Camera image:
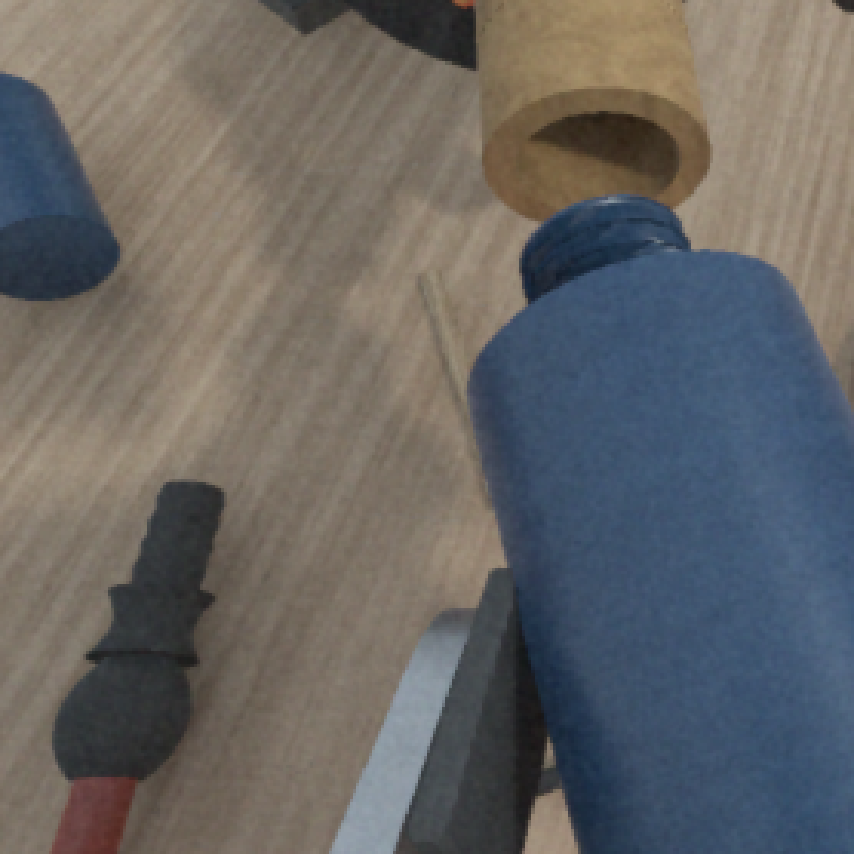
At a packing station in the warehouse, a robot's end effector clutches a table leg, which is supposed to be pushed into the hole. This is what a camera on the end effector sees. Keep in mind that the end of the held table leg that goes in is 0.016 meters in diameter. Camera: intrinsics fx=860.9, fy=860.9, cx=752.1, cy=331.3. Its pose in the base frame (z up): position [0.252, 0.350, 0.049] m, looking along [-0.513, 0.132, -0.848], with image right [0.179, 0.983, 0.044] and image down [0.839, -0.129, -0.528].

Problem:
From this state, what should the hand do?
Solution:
Swing the table leg's back end 10° to the left and 7° further from the camera, pivoting on its leading end. Move the table leg 1 mm to the right and 4 mm further from the camera. Then slide it straight in.
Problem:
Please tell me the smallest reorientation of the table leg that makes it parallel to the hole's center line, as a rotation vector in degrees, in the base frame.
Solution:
[-1, 7, -10]
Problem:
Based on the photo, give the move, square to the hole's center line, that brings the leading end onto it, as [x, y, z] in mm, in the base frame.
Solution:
[-0.3, 0.7, -3.8]
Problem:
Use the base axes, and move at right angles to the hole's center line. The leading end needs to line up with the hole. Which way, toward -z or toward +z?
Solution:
-z
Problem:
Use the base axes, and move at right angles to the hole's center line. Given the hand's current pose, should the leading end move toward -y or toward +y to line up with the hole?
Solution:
+y
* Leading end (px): [601, 250]
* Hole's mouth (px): [600, 166]
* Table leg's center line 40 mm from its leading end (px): [753, 675]
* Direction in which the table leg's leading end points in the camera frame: [-0.35, -0.79, 0.50]
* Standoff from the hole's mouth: 13 mm
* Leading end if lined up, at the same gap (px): [612, 270]
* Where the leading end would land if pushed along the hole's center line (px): [589, 143]
